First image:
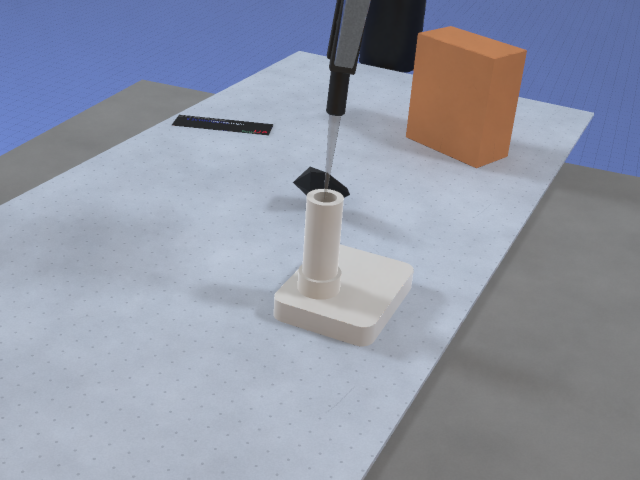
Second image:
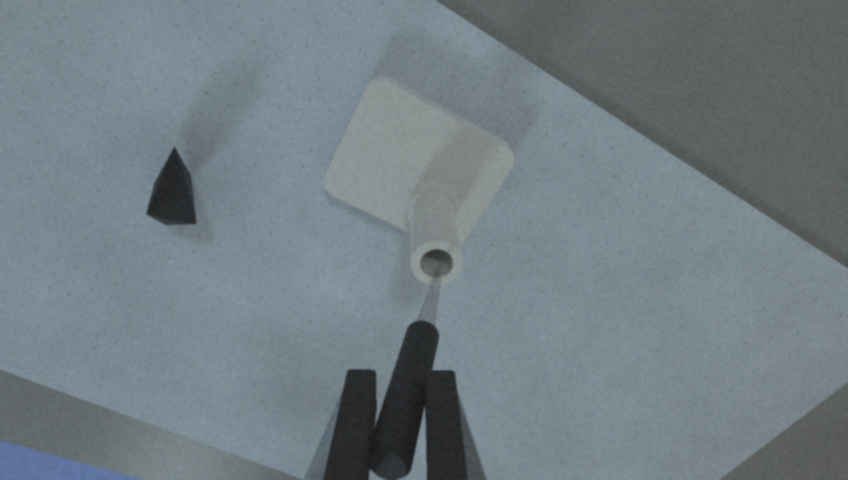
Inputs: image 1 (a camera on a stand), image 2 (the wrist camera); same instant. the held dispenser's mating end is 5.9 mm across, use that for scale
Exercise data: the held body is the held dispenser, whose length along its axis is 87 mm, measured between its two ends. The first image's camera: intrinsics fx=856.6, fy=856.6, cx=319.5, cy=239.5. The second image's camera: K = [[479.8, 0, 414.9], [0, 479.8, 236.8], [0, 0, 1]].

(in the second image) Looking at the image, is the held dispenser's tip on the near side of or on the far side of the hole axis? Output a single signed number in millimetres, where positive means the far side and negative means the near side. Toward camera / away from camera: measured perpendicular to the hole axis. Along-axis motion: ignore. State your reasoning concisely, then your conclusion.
The second image: tip at (441, 265), hole at (436, 263)
The first image: tip at (324, 198), hole at (325, 197)
Let g be the gap along the axis, d the offset away from the second image's camera, and s the offset to the right in the second image
s ≈ 1.6 mm
In the second image it looks 0.6 mm out along the axis: 0.51 g + 0.86 d - 0.01 s = 0.6
In the first image it looks -0.5 mm out along the axis: 0.9 g - 0.08 d - 0.44 s = -0.5
Solving: g = 0.3 mm, d = 0.6 mm
Answer: 0.6
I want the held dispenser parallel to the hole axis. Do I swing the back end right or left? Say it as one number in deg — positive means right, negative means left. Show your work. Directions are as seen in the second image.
Tip at (441, 265)
50 mm back along its center line: (418, 349)
If it were straight, that would be at (449, 360)
The difference has a component of 29.6 px left
At about 3.79 px/mm, that's 29.6 / 3.79 = 7.8 mm
Its back end leans asin(7.8 / 50) = 9° that way, so its tip points right
Answer: 9
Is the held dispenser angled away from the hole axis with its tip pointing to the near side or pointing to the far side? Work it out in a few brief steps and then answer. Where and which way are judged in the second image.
If it were straight, the held dispenser would be seen about 31° from end-on
It's seen about 27° from end-on
Its back end leans 31 - 27 = 4° to the near side, so its tip points to the far side
Answer: Far side
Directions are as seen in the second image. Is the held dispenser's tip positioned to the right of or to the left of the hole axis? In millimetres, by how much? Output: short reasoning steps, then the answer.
Tip at (441, 265), hole at (436, 263)
Gap along the axis ≈ 0.3 mm
Pushed straight in, it lands at (441, 264)
Its miss has a component of 4.5 px right
Scale that way ≈ 2.8 px/mm
Offset = 4.5 / 2.8 = 1.6 mm
Answer: Right, 1.6 mm
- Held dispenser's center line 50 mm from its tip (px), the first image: (337, 98)
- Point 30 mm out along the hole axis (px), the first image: (329, 141)
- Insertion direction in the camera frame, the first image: [-0.06, 0.87, 0.49]
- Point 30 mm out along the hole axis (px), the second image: (440, 313)
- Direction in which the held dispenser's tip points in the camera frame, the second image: [0.17, -0.39, 0.91]
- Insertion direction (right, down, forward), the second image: [0.00, -0.46, 0.89]
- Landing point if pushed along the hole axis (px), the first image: (324, 198)
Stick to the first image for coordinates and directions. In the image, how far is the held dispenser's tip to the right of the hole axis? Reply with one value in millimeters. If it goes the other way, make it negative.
-0.2
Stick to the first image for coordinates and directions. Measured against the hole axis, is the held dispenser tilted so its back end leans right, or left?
Right
